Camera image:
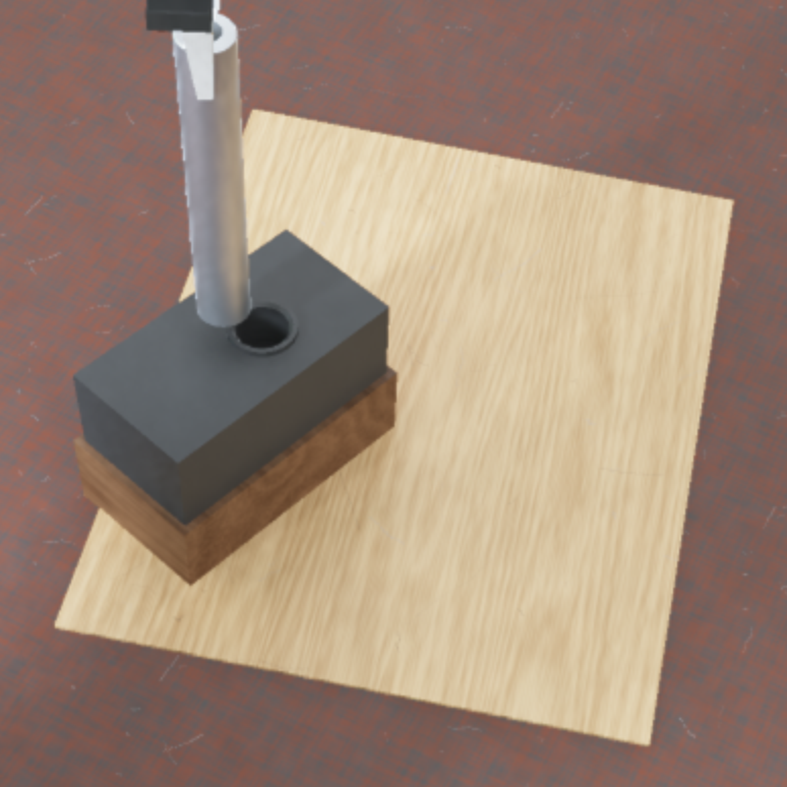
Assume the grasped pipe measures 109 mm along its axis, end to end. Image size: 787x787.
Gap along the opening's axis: 8.4 mm
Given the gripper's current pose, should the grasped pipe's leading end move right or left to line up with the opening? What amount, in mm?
Right, 12.1 mm
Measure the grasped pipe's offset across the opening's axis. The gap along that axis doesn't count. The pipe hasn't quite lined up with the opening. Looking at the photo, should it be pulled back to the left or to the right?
It should be pulled back to the right.
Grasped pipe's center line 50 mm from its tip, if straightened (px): (215, 194)
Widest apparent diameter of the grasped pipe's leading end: 54 px
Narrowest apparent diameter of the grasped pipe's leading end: 39 px
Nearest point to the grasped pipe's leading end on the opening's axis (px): (261, 307)
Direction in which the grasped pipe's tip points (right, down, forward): [-0.08, 0.56, 0.83]
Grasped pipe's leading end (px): (223, 306)
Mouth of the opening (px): (261, 325)
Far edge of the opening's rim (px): (260, 304)
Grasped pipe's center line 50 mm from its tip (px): (215, 192)
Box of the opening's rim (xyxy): [234, 304, 289, 345]
